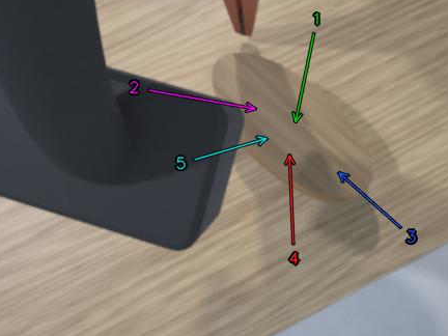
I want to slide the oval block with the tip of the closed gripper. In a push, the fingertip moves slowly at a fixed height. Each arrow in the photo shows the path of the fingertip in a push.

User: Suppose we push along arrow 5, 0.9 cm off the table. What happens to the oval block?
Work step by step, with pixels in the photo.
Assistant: The push goes from (194, 159) to (266, 138).
In the photo, it goes mostly right.
The center of mass is at (288, 129).
The push's line passes through the center of mass.
Pushing right, through the center of mass, slides it with almost no turn.
Answer: It slides along with almost no turn.
